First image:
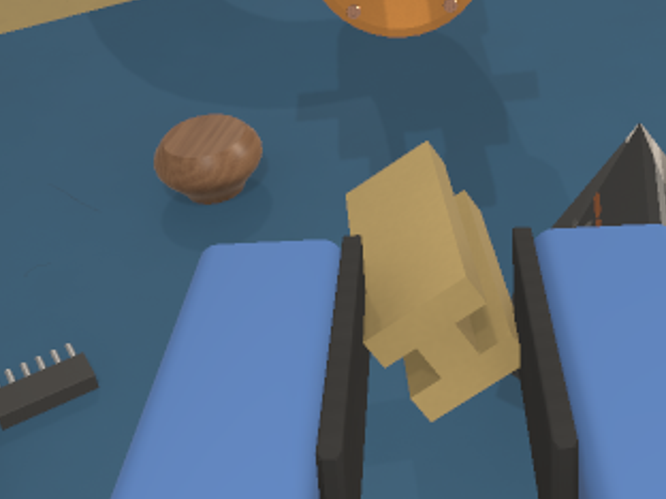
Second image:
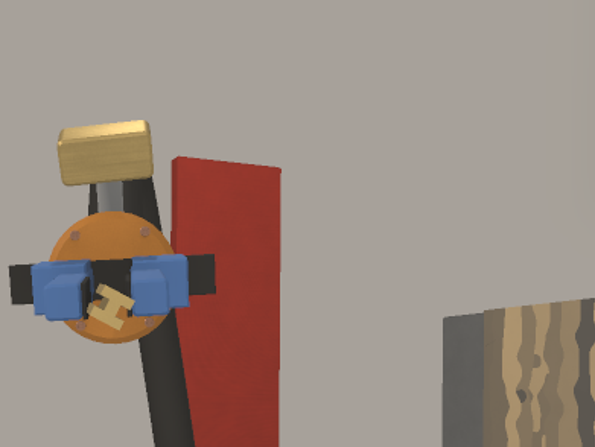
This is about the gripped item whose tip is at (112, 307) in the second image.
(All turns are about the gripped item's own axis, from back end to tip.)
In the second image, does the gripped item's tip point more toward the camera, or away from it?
toward

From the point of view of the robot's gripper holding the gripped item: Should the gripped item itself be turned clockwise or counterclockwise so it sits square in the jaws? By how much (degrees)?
31.2° clockwise

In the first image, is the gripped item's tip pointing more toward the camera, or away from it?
away

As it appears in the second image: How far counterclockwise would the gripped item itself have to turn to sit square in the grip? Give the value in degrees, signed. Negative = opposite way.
31.2
